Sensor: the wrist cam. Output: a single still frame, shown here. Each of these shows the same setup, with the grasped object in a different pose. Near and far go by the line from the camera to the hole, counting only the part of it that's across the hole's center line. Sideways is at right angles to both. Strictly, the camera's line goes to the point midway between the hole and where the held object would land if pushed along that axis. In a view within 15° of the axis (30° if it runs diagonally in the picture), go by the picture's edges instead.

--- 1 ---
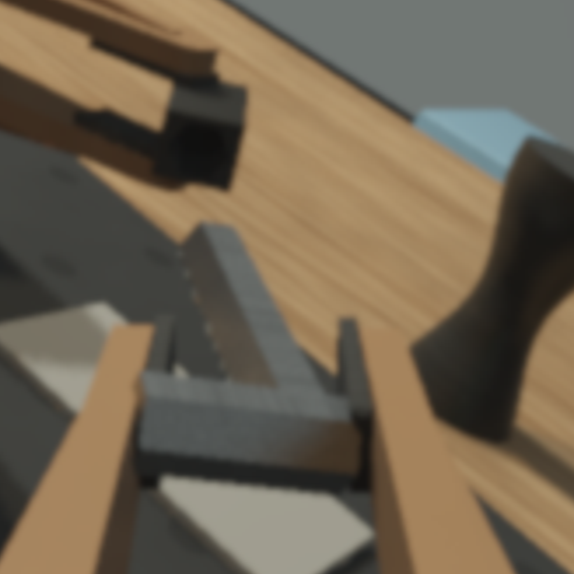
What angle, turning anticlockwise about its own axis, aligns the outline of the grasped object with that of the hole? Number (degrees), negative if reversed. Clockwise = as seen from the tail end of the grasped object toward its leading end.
1
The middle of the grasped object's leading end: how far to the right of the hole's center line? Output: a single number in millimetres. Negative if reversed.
3.7
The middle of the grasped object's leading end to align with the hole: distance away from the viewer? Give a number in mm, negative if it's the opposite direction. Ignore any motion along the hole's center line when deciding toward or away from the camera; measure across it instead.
-4.8
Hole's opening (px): x=198, y=150
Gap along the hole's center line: 28.0 mm

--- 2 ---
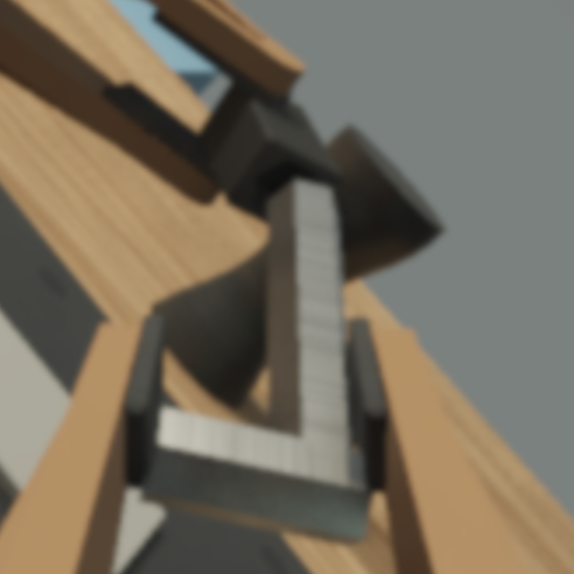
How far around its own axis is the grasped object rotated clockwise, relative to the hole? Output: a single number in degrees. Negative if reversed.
-18
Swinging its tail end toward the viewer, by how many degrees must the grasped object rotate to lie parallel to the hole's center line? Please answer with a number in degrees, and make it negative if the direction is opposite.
2
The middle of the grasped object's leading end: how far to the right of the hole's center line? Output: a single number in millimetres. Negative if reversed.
1.3
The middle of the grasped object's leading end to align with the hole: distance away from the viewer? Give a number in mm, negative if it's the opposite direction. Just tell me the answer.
0.7
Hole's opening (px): x=285, y=190
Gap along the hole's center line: 7.1 mm

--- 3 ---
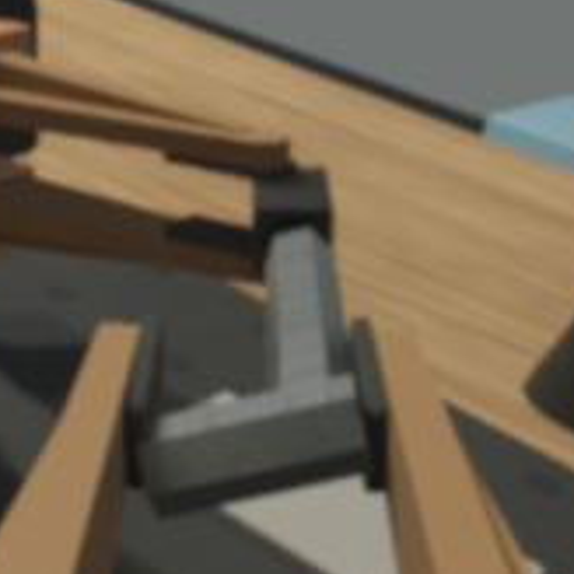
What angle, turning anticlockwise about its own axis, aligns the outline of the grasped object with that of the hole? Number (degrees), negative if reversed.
-15
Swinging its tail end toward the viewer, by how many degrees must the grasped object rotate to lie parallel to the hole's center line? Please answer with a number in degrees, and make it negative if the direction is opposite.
0
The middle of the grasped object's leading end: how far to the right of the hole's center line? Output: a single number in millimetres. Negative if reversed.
0.9
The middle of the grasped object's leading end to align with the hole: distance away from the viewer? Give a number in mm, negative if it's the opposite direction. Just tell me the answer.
7.4
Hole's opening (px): x=292, y=243
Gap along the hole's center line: 26.8 mm

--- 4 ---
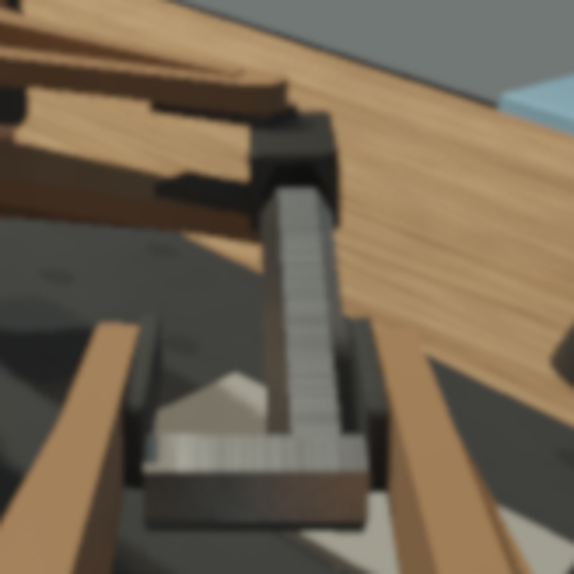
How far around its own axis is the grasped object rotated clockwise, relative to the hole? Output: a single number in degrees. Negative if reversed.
2
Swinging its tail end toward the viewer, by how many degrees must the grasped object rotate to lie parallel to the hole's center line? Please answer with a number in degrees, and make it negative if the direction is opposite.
15
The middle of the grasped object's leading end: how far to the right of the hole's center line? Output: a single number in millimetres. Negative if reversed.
-0.1
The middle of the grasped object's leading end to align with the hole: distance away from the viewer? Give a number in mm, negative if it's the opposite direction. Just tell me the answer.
0.1
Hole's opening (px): x=294, y=192
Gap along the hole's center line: 9.3 mm
